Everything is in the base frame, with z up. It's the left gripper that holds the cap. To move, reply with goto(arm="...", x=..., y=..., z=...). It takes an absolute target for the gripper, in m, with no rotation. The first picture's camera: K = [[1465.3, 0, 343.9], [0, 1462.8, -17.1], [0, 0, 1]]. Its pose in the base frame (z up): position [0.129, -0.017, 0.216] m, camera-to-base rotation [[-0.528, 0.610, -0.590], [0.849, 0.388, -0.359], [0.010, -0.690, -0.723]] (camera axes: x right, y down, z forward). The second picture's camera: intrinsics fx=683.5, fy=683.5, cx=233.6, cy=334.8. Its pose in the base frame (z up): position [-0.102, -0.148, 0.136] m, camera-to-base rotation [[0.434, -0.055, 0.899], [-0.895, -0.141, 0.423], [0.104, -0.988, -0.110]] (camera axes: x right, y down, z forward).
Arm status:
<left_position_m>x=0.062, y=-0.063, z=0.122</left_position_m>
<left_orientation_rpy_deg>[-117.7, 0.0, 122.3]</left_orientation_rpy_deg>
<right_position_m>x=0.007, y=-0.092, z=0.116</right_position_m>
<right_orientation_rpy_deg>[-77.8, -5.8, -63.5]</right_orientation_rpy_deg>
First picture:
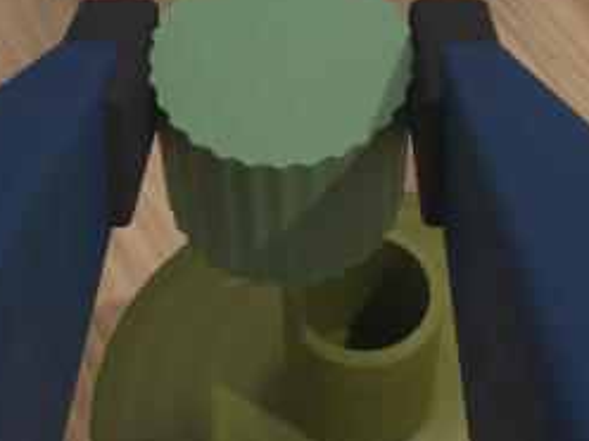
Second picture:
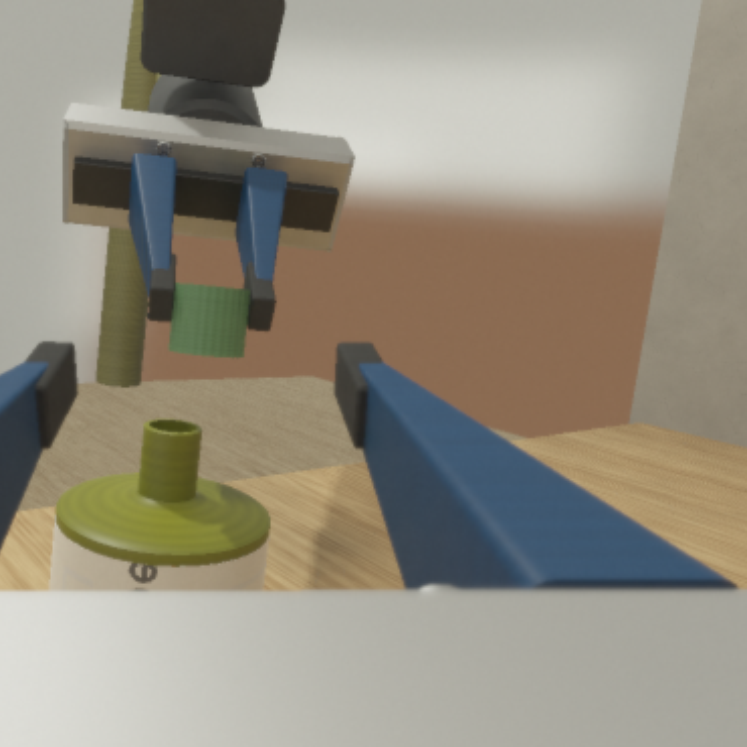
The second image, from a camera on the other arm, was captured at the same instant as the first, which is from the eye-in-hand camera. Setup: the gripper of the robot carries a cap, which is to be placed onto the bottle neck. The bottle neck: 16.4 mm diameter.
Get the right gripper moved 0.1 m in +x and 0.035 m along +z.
goto(arm="right", x=0.107, y=-0.092, z=0.151)
